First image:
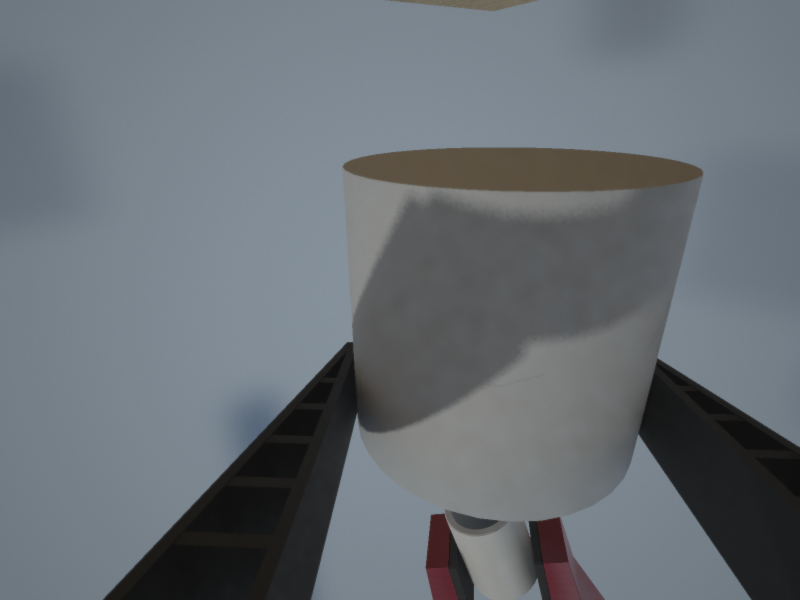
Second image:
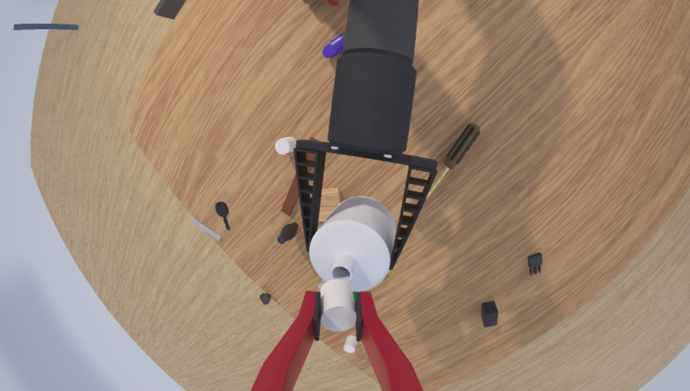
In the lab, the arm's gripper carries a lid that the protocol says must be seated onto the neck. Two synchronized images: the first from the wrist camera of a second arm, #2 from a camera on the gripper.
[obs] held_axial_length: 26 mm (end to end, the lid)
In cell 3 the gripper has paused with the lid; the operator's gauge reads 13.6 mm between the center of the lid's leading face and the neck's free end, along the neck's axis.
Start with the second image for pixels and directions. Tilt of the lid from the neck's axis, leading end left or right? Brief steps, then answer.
Leading end at [335, 291]
20 mm back along its center line: [338, 312]
If it were straight, that would be at [327, 311]
The difference has a component of 10.5 px right
At about 1.68 px/mm, that's 10.5 / 1.68 = 6.2 mm
Its back end leans asin(6.2 / 20) = 18° that way, so its leading end points left
So: left

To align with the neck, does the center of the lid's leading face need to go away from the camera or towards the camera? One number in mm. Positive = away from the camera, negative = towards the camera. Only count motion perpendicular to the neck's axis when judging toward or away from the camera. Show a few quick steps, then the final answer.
The second image: leading end at [335, 291], neck at [341, 274]
The first image: leading end at [479, 503], neck at [482, 479]
Let g be the gap along the axis, d the offset away from the second image's camera, and s the offset to the right in the second image
s ≈ 1.6 mm
In the second image it looks 11.8 mm out along the axis: 0.6 g + 0.8 d - 0.01 s = 11.8
In the first image it looks 6.3 mm out along the axis: 0.71 g - 0.65 d - 0.28 s = 6.3
Solving: g = 13.7 mm, d = 4.5 mm
So: -4.5

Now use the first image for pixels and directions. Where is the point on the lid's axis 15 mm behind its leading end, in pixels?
[493, 540]

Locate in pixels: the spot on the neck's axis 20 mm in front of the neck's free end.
[478, 533]

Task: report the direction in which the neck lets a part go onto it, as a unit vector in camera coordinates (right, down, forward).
[-0.01, -0.92, -0.40]

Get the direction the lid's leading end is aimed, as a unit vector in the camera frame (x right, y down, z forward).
[-0.34, -0.88, -0.33]

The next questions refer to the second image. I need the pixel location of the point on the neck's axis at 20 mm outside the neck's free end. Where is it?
[333, 291]

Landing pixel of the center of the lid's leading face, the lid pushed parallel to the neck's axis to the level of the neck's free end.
[341, 280]

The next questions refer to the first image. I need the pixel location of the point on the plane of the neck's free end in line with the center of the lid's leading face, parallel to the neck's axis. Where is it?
[482, 466]

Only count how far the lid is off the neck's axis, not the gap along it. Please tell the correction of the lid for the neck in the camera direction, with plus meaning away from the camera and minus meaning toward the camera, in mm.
-4.7 mm
